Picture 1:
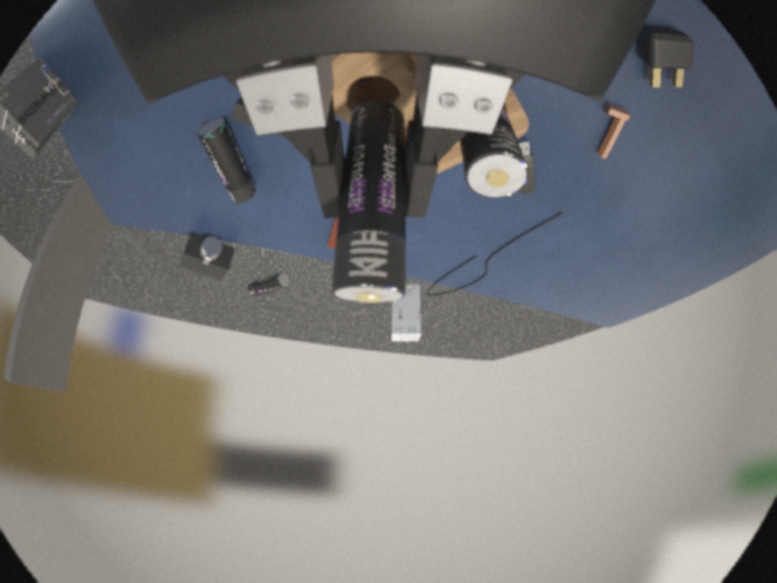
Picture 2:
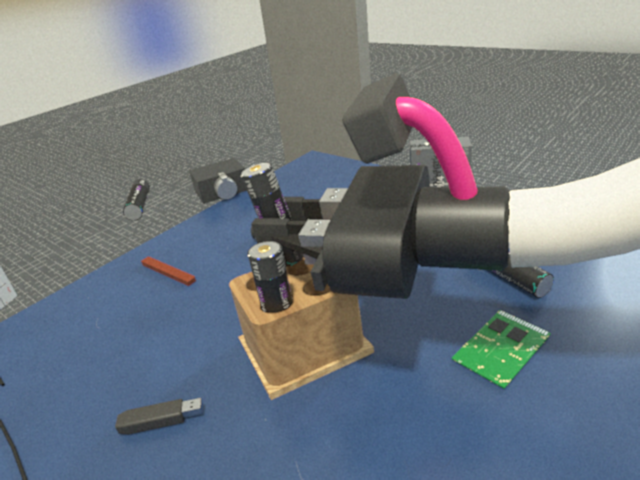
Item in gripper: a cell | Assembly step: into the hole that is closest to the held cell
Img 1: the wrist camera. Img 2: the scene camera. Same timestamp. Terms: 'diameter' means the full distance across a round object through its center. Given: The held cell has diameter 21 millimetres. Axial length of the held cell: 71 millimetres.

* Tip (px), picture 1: (377, 119)
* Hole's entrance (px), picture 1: (373, 99)
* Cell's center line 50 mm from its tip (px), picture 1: (371, 231)
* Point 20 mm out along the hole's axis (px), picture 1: (367, 125)
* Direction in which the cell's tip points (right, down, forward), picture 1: [0.03, -0.98, 0.18]
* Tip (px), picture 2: (290, 258)
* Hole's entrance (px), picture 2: (300, 266)
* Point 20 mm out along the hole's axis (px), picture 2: (295, 242)
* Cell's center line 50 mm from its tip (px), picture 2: (266, 196)
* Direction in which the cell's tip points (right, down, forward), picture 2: [0.28, 0.84, 0.46]
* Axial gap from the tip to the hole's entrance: 7.8 mm
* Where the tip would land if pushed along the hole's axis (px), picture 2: (292, 268)
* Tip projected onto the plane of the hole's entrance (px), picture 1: (379, 110)

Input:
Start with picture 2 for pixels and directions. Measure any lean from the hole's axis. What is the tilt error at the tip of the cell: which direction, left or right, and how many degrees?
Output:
Right, 9°

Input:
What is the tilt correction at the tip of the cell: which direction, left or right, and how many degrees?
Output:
Left, 9°

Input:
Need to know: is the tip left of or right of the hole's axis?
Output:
Left

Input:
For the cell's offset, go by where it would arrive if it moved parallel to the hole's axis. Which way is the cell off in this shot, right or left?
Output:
It's off to the left.

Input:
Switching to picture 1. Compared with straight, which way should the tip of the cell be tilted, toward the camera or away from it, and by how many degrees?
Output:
Away from the camera, 7°

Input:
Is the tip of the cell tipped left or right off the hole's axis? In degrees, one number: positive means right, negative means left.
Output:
-4

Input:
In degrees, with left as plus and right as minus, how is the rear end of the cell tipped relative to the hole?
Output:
-4°
